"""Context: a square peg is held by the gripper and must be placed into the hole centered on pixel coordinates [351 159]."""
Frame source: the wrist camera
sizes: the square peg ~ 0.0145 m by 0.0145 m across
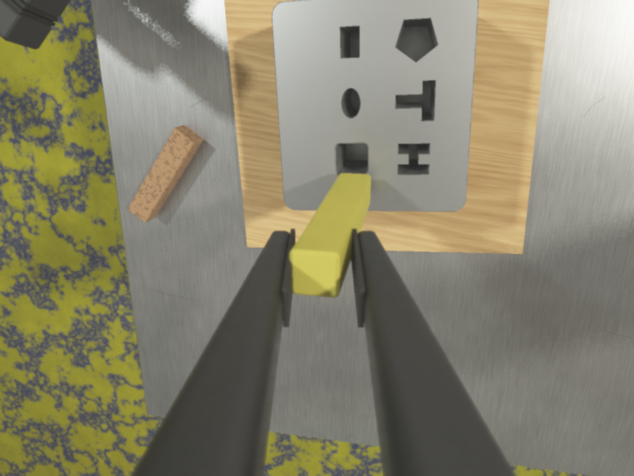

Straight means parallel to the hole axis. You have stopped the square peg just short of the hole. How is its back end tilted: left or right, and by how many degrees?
Left, 1.6°
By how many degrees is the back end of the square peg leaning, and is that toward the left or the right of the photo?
1.6°, toward the left.
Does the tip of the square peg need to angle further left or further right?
Further left
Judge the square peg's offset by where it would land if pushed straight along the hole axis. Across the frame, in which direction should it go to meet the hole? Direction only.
left
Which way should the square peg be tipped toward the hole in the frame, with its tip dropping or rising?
dropping
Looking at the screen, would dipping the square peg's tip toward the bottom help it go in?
Yes
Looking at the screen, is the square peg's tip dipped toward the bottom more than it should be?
No
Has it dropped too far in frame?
Yes
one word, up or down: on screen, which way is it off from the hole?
down
